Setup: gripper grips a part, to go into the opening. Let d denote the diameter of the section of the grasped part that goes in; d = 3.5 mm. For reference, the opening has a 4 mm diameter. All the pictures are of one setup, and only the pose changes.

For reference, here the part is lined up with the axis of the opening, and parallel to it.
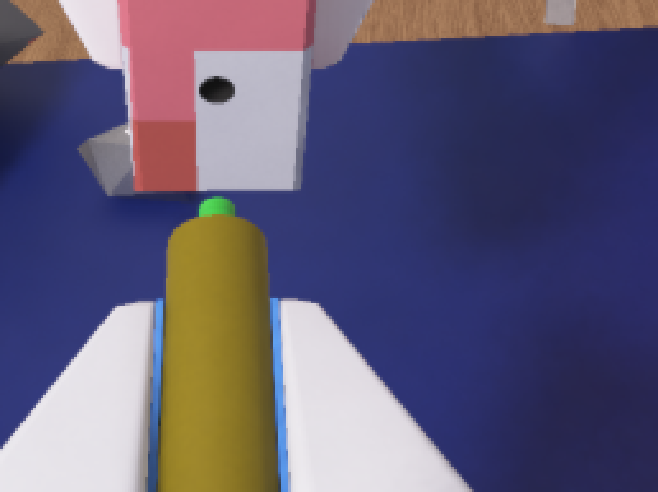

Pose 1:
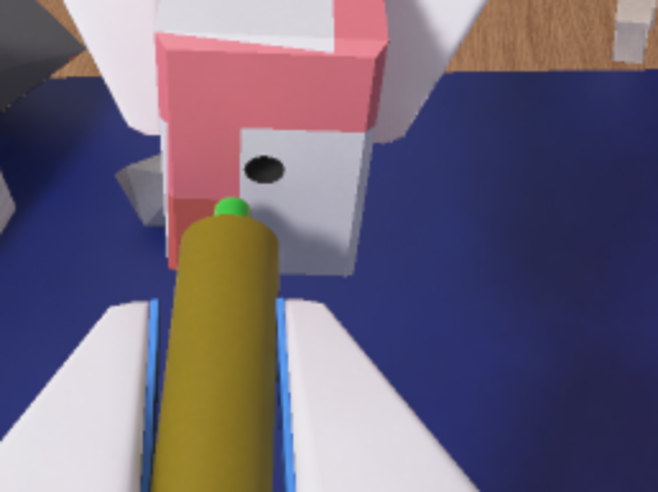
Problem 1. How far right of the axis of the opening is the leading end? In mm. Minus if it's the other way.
-3

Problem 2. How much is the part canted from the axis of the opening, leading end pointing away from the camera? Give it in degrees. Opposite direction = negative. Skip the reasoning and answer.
0

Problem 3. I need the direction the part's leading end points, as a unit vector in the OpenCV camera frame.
[0.02, -0.69, 0.73]

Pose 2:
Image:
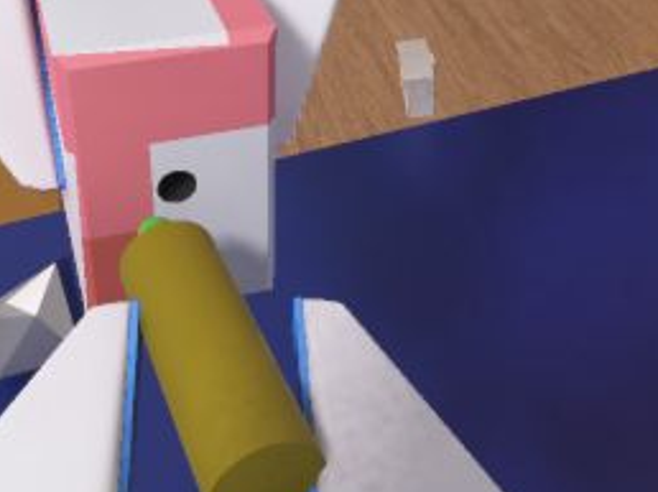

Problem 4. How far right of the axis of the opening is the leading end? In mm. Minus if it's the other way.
-3

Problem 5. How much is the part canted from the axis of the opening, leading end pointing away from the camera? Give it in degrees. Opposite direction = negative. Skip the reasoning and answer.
0

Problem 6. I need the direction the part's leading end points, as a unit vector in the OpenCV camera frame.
[-0.36, -0.50, 0.79]

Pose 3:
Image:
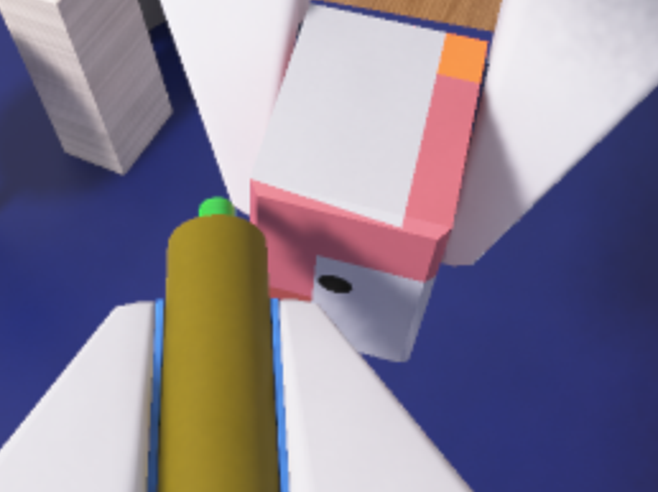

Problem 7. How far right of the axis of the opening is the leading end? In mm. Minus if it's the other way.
-14

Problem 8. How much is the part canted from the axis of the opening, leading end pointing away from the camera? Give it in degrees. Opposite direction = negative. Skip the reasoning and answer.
13

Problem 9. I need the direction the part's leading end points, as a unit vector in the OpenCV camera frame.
[-0.05, -0.69, 0.73]

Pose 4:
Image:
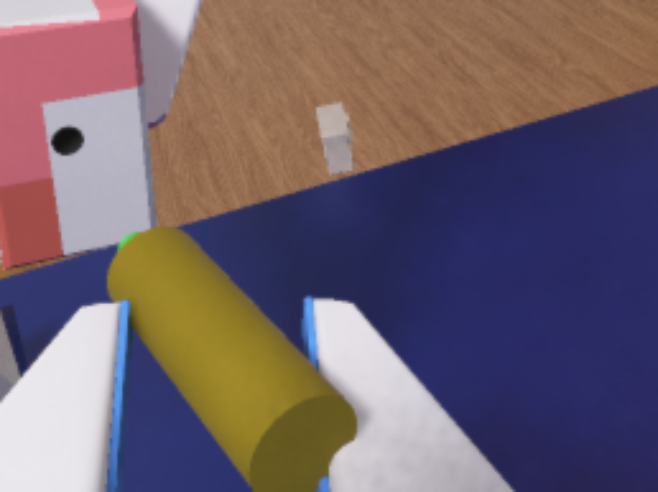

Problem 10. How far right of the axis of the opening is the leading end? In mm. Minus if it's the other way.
2

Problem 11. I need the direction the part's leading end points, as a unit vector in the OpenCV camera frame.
[-0.51, -0.36, 0.78]

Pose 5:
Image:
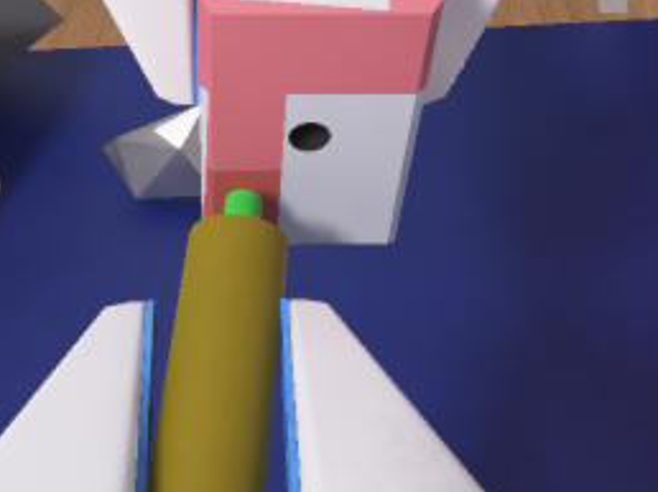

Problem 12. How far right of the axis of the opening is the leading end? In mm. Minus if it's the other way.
-7

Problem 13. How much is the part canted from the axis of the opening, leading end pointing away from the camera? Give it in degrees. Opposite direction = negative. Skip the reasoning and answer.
-5

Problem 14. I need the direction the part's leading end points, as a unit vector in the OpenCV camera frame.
[0.09, -0.77, 0.63]

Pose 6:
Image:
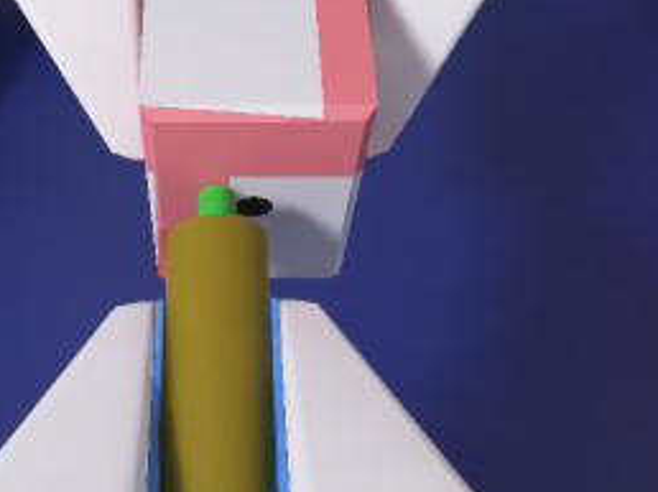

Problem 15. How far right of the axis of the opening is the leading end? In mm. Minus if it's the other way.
-3

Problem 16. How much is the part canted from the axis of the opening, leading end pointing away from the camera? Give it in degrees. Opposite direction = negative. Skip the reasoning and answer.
0

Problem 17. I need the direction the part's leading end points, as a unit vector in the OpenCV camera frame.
[-0.04, -0.82, 0.57]

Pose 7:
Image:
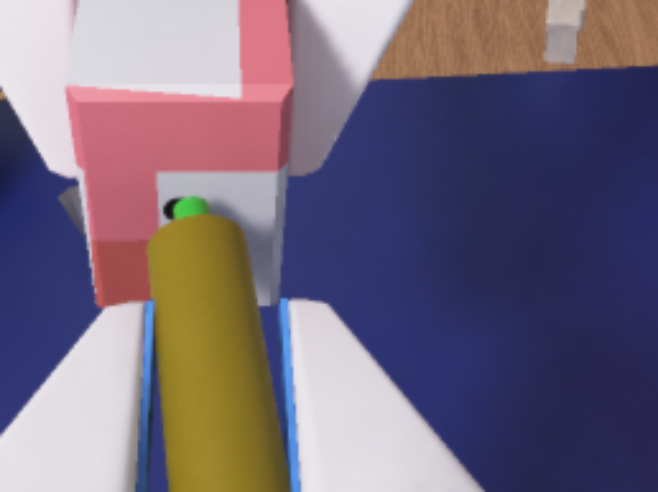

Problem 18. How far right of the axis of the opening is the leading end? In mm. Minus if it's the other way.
1

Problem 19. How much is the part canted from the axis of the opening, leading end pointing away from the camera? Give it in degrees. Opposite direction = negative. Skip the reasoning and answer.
-1

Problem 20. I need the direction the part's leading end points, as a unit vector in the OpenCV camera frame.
[-0.17, -0.70, 0.69]
